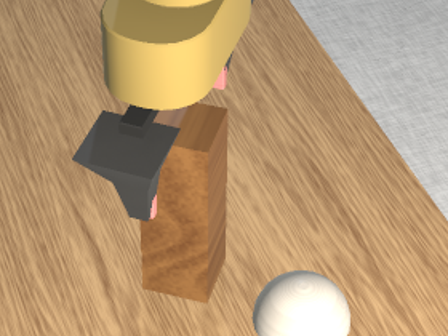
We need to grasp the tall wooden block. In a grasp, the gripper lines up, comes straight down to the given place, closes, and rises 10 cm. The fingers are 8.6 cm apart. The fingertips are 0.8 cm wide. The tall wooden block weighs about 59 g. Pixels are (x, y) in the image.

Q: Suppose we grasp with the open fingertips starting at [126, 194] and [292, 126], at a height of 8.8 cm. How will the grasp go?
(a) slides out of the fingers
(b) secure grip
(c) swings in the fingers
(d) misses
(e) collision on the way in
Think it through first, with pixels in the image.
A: Way in: clear.
The fingers overlap it by 0.9 cm from their tips.
They meet a corner or a slope.
That's too steep for friction to hold.
Answer: a
